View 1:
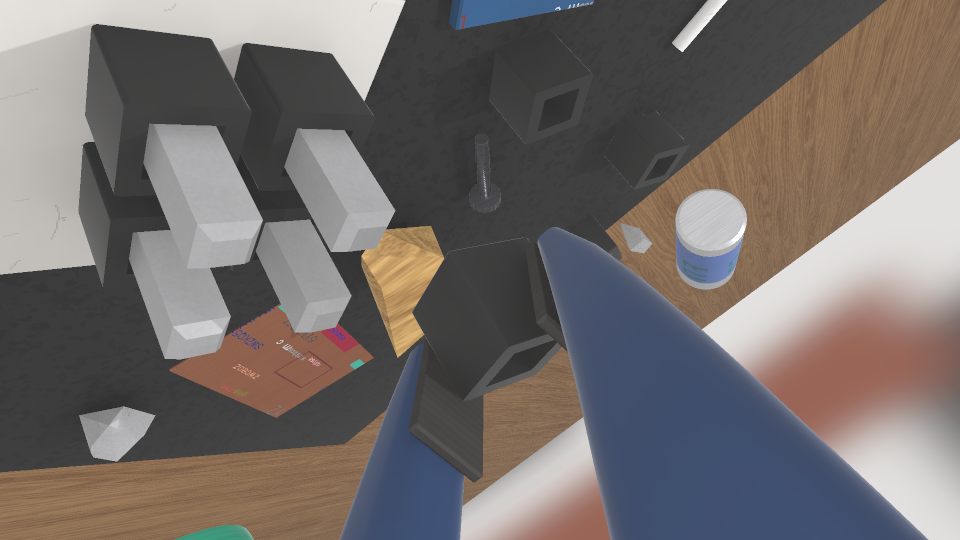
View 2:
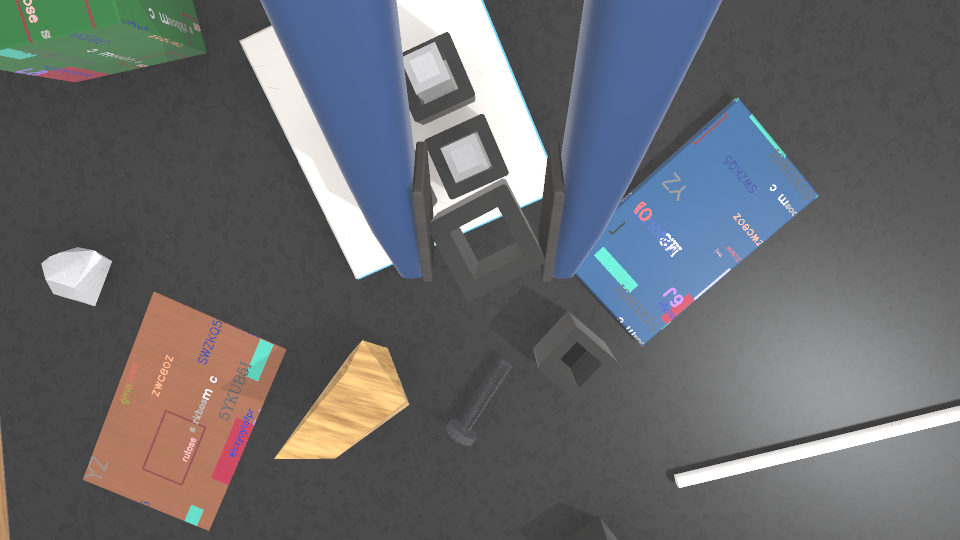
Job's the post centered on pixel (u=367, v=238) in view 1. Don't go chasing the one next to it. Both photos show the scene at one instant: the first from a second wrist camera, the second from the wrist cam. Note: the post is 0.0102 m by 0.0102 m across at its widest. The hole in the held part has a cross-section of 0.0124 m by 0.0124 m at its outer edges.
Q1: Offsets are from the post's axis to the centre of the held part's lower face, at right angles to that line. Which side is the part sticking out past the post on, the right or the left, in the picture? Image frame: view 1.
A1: right

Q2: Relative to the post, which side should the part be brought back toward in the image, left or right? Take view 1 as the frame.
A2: Left

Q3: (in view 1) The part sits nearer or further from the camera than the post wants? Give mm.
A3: Further, 14.4 mm.

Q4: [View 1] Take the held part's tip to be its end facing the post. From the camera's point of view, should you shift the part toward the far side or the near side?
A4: The near side

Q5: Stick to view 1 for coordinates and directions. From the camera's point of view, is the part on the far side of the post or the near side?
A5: The far side

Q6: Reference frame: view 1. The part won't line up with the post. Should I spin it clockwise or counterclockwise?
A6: Spin it 4° clockwise.

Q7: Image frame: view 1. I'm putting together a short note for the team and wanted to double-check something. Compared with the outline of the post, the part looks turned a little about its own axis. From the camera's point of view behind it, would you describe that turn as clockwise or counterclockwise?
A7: Counterclockwise

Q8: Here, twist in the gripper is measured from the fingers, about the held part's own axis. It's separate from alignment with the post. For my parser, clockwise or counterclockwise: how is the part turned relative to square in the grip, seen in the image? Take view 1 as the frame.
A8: counterclockwise

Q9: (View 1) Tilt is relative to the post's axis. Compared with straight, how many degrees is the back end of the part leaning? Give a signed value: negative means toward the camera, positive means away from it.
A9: +2°

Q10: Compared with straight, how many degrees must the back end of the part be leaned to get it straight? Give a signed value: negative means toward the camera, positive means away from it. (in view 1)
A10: -2°

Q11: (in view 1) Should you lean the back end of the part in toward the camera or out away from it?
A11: toward
